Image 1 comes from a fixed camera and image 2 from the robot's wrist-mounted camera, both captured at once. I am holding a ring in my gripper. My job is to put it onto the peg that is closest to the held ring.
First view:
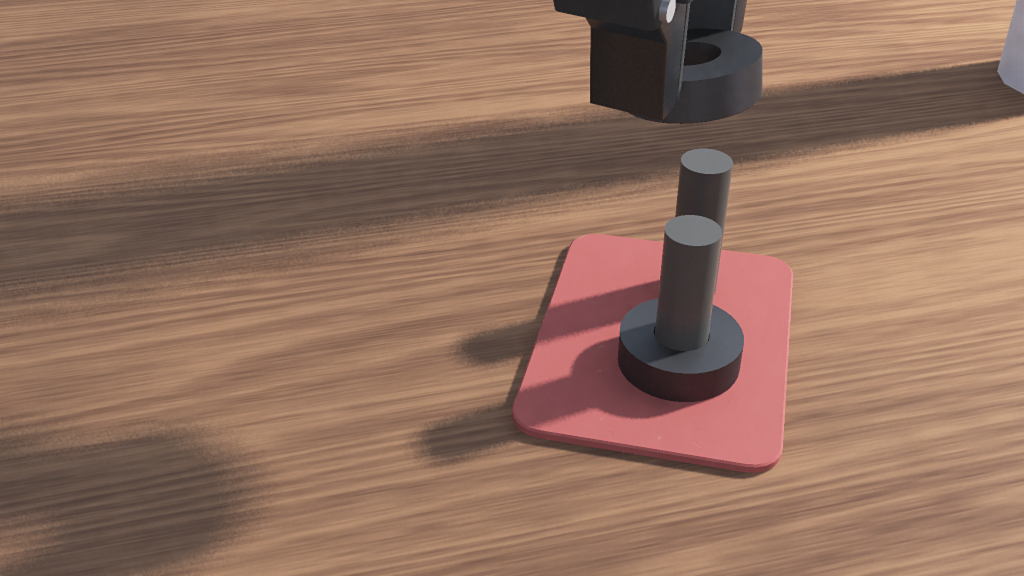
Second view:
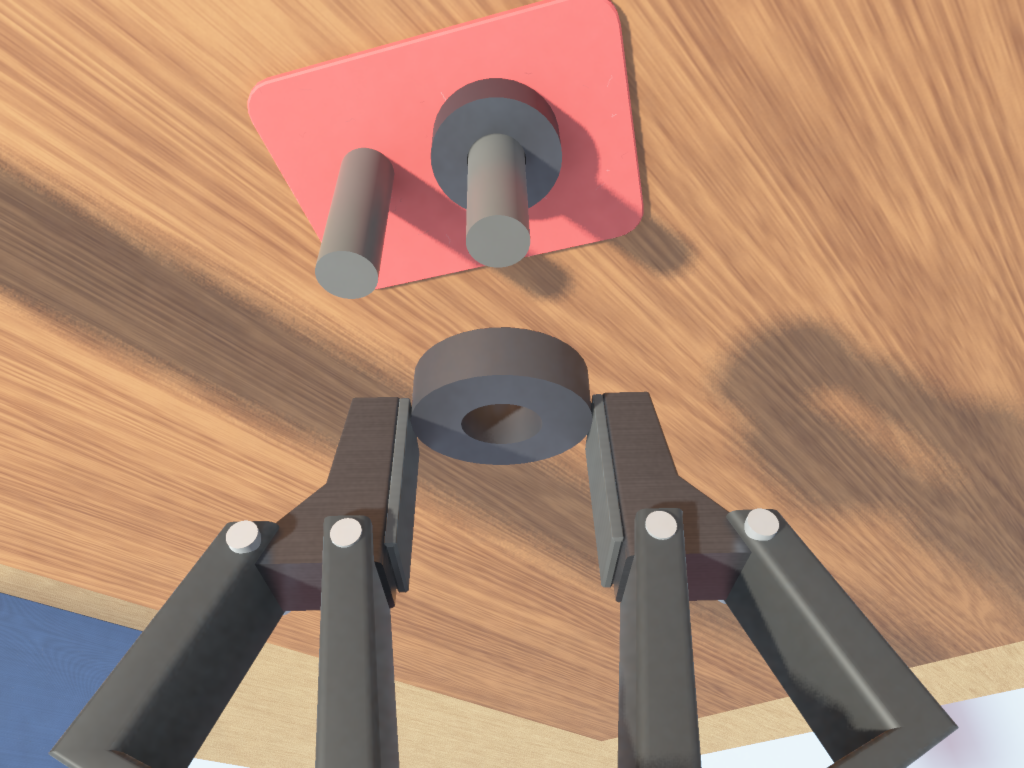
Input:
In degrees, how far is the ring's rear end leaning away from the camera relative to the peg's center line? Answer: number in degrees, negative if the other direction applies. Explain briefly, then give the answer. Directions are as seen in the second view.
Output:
If it were straight, the ring would be seen about 49° from end-on
It's seen about 57° from end-on
Its rear end leans 57 - 49 = 8° further from the camera, so its leading end points nearer to the camera
Final answer: 8

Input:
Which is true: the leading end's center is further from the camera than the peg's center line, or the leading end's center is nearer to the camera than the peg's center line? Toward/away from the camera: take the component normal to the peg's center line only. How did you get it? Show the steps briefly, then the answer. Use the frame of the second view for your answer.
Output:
The second view: leading end at (501, 379), peg at (498, 242)
The first view: leading end at (689, 94), peg at (693, 230)
Let g be the gap along the axis, d the offset away from the second view's camera, and s the offset to the right in the second view
s ≈ 0.1 mm
In the second view it looks 25.0 mm out along the axis: 0.61 g + 0.79 d = 25.0
In the first view it looks -4.2 mm across the axis (right is positive): -0.96 d - 0.28 s = -4.2
Solving: g = 35.4 mm, d = 4.3 mm
Final answer: further

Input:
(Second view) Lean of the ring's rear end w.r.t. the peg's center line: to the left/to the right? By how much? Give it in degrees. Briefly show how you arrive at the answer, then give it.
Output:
Leading end at (501, 379)
10 mm back along its center line: (501, 425)
If it were straight, that would be at (502, 421)
The difference has a component of 0.6 px to the left
At about 5.62 px/mm, that's 0.6 / 5.62 = 0.1 mm
Its rear end leans asin(0.1 / 10) = 1° that way, so its leading end points to the right
Final answer: 1° left

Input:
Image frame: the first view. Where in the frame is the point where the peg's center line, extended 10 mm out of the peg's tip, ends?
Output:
(697, 195)

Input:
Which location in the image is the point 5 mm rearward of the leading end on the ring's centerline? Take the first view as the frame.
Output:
(689, 74)

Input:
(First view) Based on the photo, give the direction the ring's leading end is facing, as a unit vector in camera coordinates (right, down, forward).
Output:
[0.12, 0.84, 0.52]

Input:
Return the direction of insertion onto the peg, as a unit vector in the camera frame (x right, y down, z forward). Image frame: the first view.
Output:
[0.00, 0.81, 0.59]

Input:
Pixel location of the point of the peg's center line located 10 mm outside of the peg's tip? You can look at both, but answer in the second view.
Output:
(498, 272)

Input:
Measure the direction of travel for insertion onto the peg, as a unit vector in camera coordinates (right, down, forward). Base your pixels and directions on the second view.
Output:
[-0.03, -0.76, 0.65]

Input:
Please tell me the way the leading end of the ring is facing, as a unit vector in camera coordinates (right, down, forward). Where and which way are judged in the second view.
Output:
[-0.01, -0.84, 0.54]

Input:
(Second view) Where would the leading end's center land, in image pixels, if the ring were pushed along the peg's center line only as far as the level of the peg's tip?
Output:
(498, 258)

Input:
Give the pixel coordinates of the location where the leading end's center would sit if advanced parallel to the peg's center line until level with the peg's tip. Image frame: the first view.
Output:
(676, 225)
